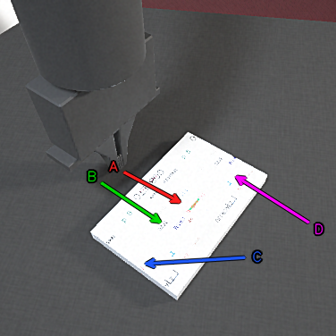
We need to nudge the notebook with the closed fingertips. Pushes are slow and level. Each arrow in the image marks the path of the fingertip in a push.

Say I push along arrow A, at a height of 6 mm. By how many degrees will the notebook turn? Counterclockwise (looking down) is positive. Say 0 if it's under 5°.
0
